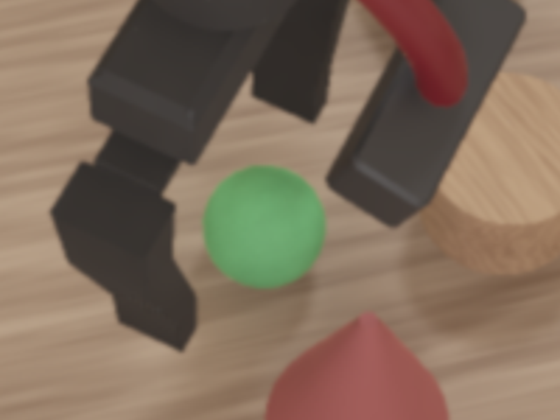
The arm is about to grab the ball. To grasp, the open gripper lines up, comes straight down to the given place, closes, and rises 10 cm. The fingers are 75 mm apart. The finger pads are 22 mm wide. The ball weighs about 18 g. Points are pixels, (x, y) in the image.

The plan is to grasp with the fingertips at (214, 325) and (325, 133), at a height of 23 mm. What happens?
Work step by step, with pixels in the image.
Way in: clear.
The fingers overlap it by 15 mm from their tips.
Width at the pads: 37 mm
Once gripped, the pads press on it about 10° from head-on.
Weight: about 18 g
Center of mass: (264, 226), 3 mm horizontally from the middle of where it's gripped
The pads can hold that.
Answer: It's held firmly, and lifts cleanly.
